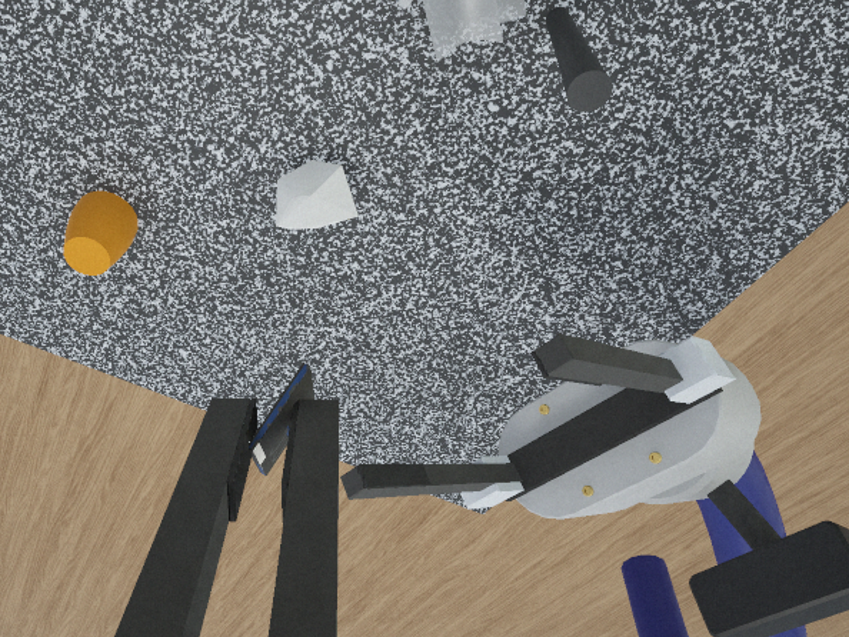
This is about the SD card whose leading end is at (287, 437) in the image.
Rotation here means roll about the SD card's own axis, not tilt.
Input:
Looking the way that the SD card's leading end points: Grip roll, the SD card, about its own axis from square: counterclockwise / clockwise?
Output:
clockwise

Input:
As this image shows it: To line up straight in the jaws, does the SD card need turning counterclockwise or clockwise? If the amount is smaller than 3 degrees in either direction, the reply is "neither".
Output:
counterclockwise
